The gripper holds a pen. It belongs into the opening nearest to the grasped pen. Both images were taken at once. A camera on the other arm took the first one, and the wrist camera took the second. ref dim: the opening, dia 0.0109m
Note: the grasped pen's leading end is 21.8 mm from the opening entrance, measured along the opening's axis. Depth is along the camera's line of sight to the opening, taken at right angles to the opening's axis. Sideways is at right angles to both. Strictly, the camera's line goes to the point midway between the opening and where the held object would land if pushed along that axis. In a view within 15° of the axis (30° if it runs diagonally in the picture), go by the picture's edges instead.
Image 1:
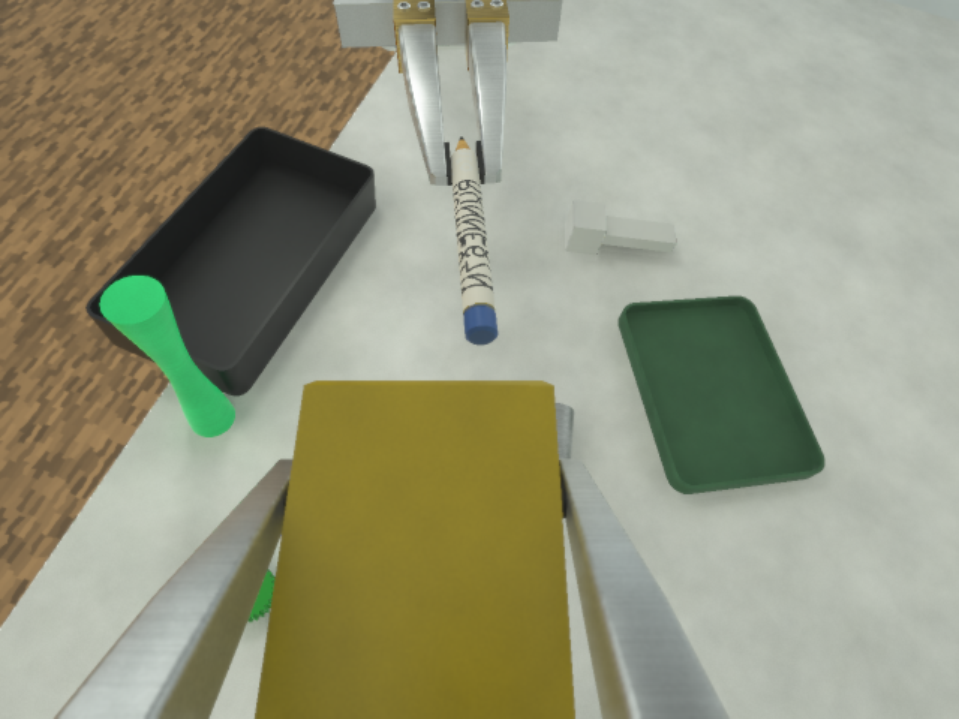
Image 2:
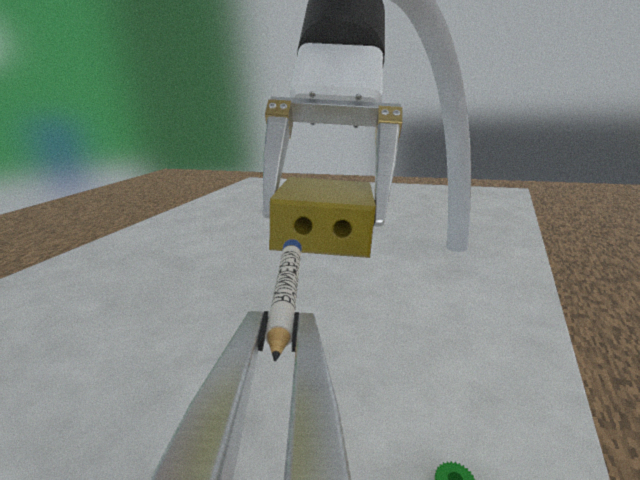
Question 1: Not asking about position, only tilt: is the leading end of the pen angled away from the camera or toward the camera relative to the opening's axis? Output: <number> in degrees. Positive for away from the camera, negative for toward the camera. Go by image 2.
-2.6
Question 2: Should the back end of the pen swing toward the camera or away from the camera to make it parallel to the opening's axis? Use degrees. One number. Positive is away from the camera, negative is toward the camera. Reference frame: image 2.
-2.6
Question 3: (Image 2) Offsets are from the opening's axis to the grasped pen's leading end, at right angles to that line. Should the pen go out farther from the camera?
No
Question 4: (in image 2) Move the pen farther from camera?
No
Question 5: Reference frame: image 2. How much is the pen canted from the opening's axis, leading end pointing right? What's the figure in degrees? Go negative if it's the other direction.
-5.8
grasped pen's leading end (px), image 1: [481, 338]
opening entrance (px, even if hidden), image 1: [471, 400]
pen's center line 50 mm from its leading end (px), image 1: [469, 214]
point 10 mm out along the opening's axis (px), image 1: [471, 366]
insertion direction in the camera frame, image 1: [0.00, 0.89, -0.46]
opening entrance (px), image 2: [303, 226]
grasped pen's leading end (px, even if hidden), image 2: [292, 246]
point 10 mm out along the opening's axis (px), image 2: [301, 231]
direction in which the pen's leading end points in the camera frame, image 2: [0.00, -0.40, 0.92]
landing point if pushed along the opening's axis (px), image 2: [297, 234]
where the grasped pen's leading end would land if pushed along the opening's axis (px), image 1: [482, 407]
